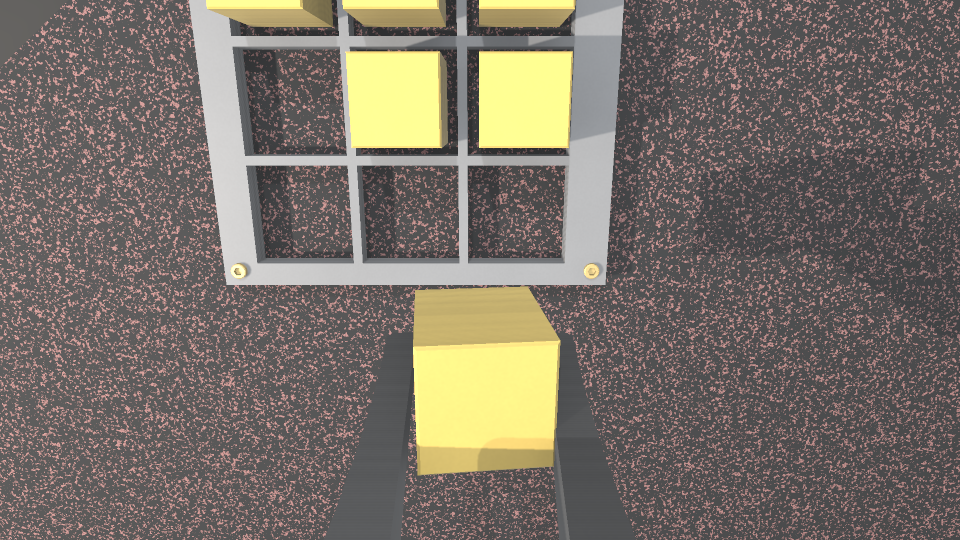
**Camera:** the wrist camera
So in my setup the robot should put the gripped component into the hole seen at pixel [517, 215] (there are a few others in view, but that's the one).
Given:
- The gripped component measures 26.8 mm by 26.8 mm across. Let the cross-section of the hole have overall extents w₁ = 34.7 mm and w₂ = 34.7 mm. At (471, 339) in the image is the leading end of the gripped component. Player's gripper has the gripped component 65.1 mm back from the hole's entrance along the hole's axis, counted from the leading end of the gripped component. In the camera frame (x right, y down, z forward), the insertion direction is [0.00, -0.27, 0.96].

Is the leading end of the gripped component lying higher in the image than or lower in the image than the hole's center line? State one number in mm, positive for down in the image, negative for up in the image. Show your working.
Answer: Leading end at (471, 339), hole at (517, 215)
Gap along the axis ≈ 65.1 mm
Pushed straight in, it lands at (474, 268)
Its miss has a component of 52.3 px down in the image
Scale that way ≈ 2.75 px/mm
Offset = 52.3 / 2.75 = 19.0 mm
Final answer: +19.0

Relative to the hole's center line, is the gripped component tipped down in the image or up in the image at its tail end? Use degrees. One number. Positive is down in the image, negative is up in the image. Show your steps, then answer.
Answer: Leading end at (471, 339)
30 mm back along its center line: (485, 401)
If it were straight, that would be at (469, 401)
The difference has a component of 0.9 px down in the image
At about 4.66 px/mm, that's 0.9 / 4.66 = 0.2 mm
Its tail end leans asin(0.2 / 30) = 0° that way
Final answer: 0

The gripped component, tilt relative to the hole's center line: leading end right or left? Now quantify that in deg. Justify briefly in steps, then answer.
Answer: Leading end at (471, 339)
30 mm back along its center line: (485, 401)
If it were straight, that would be at (469, 401)
The difference has a component of 15.9 px right
At about 5.2 px/mm, that's 15.9 / 5.2 = 3.1 mm
Its tail end leans asin(3.1 / 30) = 6° that way, so its leading end points left
Final answer: left, 6°
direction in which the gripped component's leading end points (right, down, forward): [-0.10, -0.28, 0.96]
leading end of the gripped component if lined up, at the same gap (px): (535, 264)
